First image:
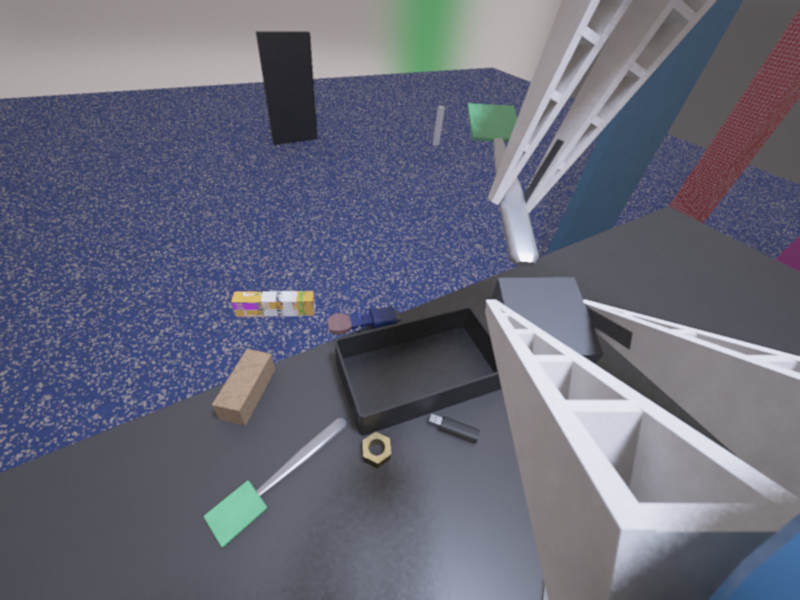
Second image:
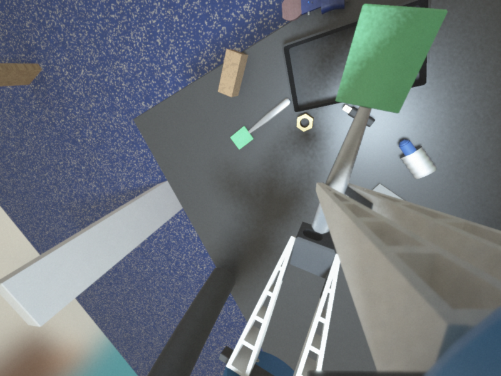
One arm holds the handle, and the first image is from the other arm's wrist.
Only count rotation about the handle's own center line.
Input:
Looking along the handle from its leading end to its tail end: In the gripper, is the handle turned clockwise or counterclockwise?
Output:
counterclockwise
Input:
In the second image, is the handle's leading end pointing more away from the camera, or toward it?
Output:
away
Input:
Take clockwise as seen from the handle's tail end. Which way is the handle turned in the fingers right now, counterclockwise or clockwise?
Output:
clockwise
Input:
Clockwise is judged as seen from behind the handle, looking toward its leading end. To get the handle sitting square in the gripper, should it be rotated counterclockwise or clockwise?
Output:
counterclockwise
